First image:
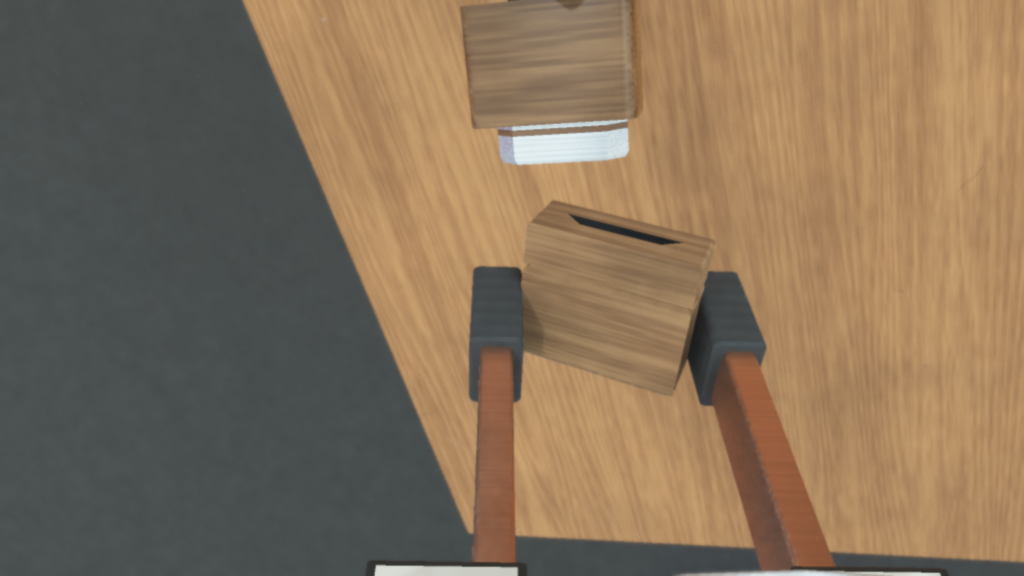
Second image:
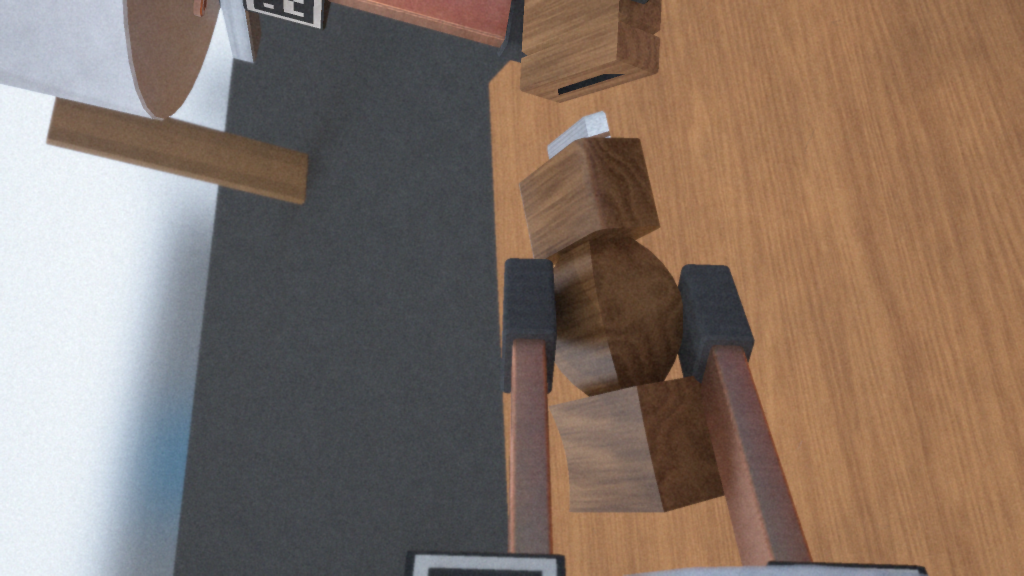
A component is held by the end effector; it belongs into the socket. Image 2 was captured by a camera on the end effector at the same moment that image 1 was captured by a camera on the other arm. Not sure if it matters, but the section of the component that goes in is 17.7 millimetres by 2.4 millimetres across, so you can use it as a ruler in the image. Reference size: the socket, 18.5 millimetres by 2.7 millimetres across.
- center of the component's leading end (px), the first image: (562, 160)
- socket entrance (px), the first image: (622, 231)
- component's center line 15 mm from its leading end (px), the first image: (554, 45)
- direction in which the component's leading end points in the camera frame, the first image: [0.09, 0.95, 0.31]
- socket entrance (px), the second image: (585, 83)
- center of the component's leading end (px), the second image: (570, 131)
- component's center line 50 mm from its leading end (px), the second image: (632, 420)
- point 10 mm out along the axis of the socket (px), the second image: (583, 135)
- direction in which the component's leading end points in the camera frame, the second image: [-0.19, -0.97, 0.18]
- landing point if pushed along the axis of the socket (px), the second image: (574, 59)
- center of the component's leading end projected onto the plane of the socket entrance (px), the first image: (551, 244)

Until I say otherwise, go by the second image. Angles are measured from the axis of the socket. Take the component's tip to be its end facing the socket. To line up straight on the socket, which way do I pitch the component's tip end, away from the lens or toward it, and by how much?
Toward the lens, 6°

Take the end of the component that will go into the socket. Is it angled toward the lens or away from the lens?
Away from the lens

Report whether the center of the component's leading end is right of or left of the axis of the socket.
left

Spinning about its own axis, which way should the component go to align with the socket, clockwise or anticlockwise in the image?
It should go clockwise.

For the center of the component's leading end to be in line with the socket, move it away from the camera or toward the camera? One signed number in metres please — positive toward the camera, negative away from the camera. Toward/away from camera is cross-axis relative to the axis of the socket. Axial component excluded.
-0.0124

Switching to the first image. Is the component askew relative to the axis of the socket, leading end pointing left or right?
right

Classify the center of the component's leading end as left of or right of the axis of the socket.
left

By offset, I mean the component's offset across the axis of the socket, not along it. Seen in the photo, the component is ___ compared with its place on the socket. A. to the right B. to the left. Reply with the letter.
B
